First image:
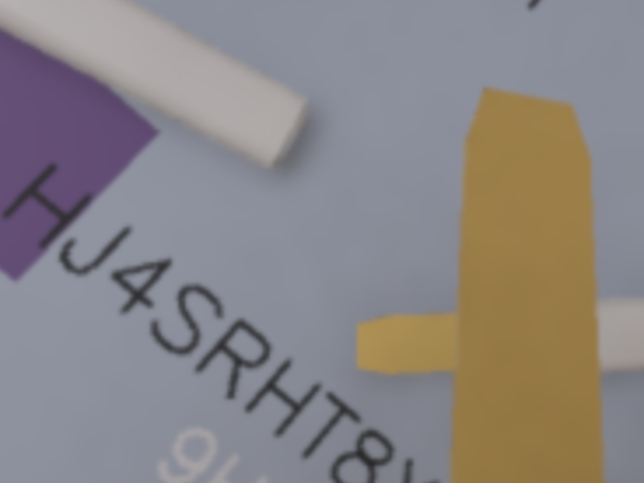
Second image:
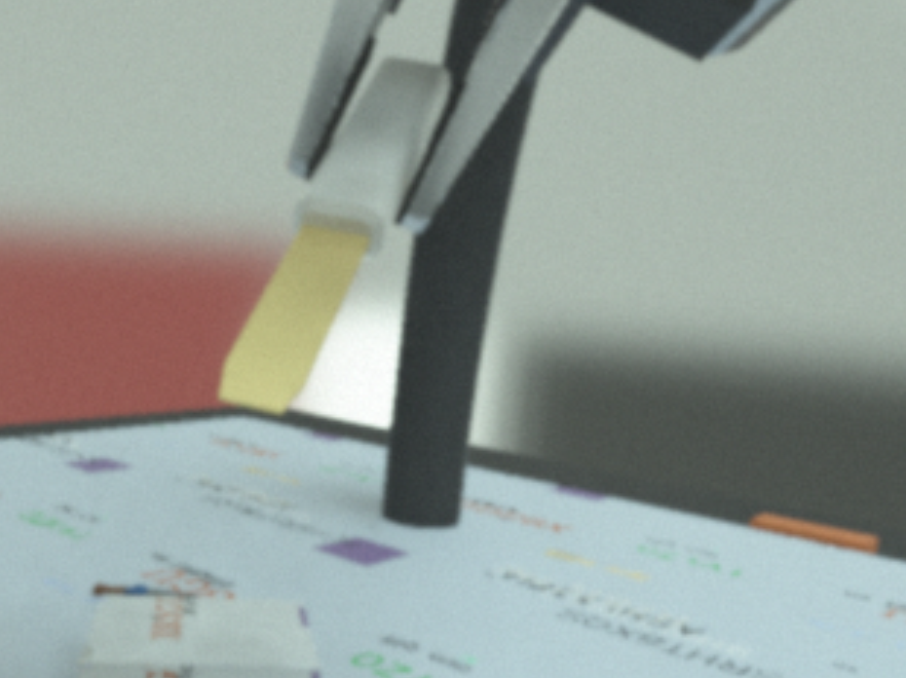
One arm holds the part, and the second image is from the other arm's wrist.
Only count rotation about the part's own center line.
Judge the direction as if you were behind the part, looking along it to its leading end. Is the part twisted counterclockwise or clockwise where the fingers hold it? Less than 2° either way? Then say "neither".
clockwise
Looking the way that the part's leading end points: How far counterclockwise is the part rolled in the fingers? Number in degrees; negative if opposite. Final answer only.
-17
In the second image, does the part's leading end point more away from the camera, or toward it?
toward
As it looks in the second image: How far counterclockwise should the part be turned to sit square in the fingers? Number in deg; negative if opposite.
-17
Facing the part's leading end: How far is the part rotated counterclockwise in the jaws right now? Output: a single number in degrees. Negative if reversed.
+17
